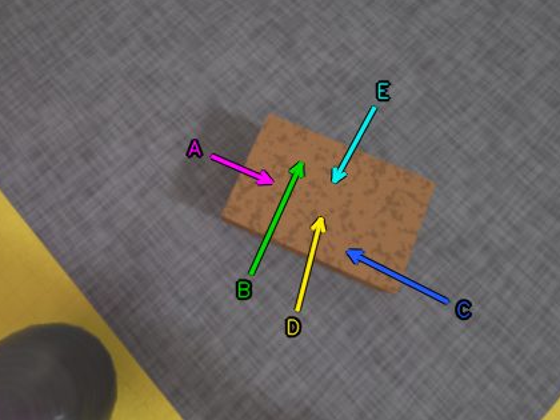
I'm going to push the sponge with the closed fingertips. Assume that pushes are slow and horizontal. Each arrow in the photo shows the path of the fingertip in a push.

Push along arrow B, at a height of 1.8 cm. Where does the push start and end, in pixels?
From (251, 273) to (300, 164)

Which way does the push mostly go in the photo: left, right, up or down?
up

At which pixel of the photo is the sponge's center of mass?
(324, 203)

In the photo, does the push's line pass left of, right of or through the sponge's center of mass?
Left of it

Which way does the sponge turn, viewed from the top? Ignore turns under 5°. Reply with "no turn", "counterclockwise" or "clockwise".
clockwise
